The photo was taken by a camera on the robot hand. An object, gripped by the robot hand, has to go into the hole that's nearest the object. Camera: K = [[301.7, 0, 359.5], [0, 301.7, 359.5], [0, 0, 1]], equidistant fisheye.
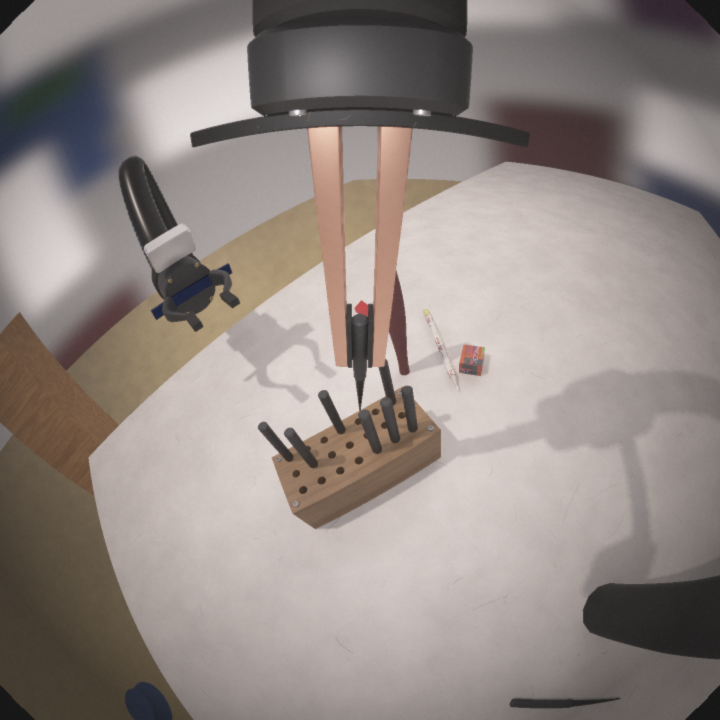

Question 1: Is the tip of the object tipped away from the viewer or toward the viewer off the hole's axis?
away
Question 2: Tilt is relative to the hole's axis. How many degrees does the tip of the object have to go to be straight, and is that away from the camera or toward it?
14°, toward the camera
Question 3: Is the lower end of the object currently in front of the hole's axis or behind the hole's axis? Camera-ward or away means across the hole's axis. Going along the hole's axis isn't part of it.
behind
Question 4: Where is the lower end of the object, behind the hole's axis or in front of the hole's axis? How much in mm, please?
behind, 4 mm
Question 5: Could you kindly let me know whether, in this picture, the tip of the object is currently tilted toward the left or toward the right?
The tip is tilted toward the left.
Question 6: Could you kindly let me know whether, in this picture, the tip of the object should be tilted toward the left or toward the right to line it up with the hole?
The tip should be tilted toward the right.
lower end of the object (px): (360, 409)
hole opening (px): (367, 435)
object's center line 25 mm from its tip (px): (360, 392)
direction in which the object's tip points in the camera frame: [0.00, 0.57, 0.82]
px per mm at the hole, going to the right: 1.3
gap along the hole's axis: 28 mm
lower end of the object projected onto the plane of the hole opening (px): (367, 430)
